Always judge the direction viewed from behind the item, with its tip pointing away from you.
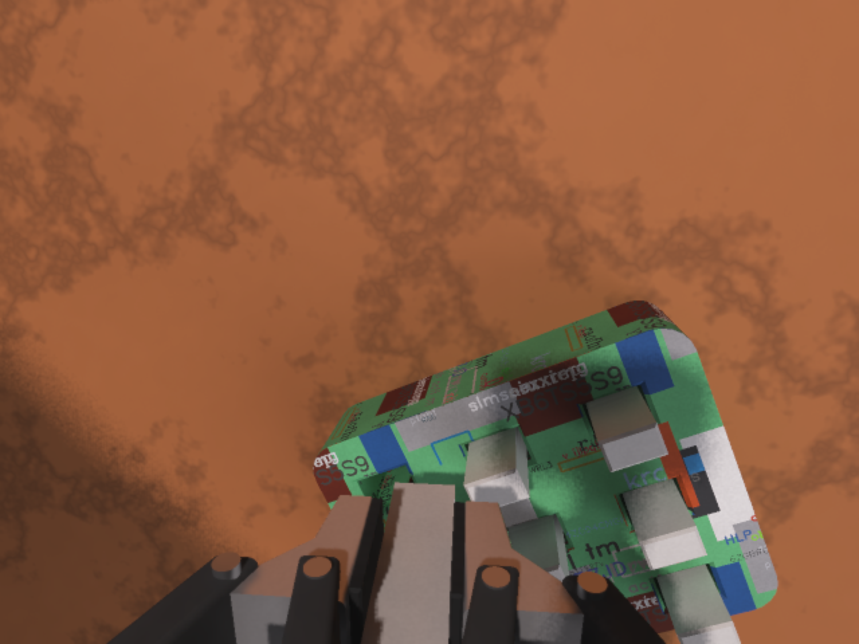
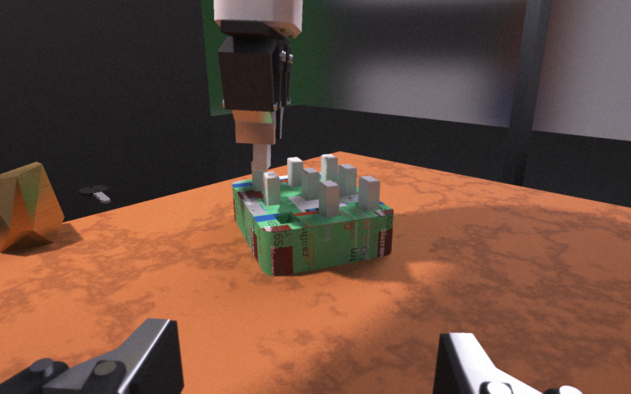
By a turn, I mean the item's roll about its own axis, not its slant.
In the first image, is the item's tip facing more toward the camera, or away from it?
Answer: Away

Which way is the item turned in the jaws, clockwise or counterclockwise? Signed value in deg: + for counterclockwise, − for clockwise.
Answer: 0
